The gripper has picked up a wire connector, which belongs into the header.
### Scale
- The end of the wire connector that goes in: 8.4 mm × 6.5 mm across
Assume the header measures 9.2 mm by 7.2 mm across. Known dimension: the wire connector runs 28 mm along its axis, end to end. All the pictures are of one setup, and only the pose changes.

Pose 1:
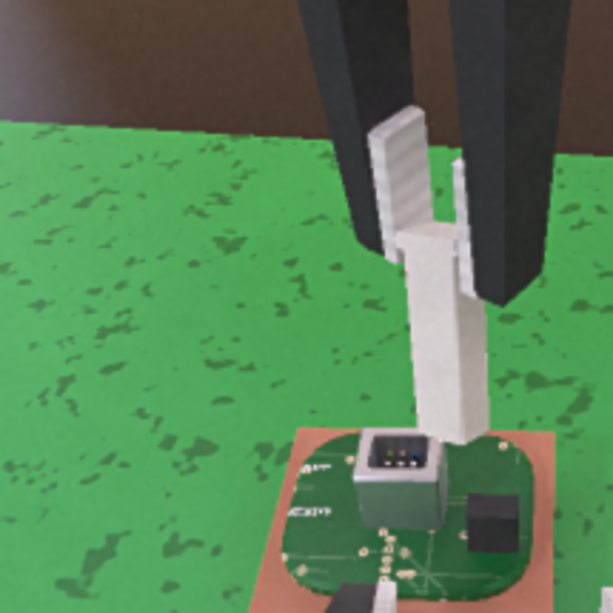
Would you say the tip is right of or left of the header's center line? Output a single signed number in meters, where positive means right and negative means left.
0.0084
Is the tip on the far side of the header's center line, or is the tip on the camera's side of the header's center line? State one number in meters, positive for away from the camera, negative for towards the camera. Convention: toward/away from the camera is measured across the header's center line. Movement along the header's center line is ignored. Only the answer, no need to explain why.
-0.0058
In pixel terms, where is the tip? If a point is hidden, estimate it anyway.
[453, 432]
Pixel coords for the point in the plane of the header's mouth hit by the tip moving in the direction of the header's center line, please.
[457, 472]

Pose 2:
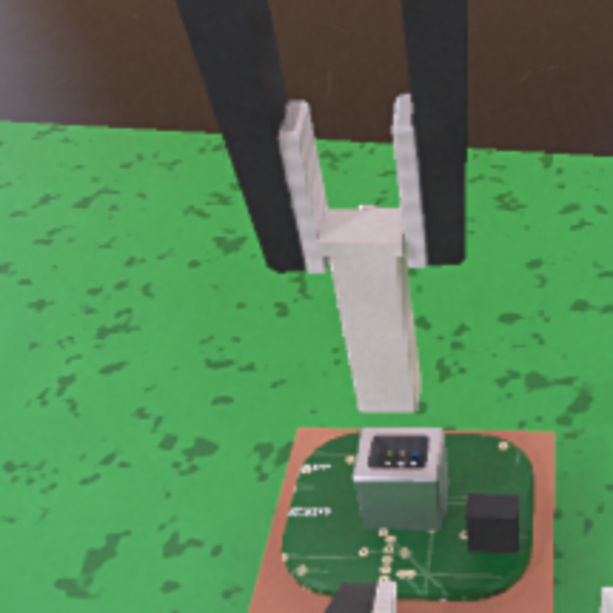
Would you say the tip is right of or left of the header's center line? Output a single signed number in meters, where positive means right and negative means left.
0.0000
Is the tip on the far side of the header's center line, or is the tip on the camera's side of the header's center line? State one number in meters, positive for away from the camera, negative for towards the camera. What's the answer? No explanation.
0.0001
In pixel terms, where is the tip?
[390, 397]
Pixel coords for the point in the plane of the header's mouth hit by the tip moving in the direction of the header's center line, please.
[398, 451]
